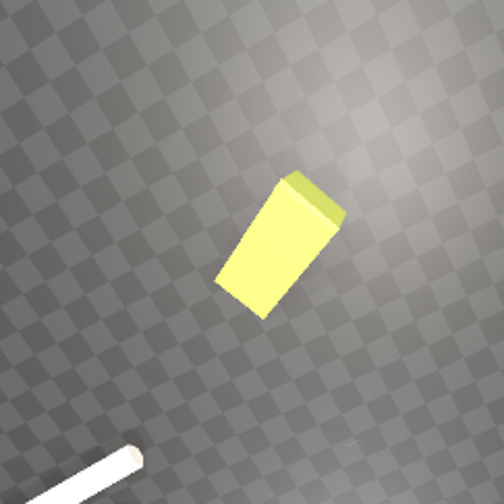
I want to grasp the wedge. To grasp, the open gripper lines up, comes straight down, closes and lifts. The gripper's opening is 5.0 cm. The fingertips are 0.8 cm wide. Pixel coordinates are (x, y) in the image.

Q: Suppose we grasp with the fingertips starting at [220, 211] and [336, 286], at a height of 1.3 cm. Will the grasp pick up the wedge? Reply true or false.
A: true
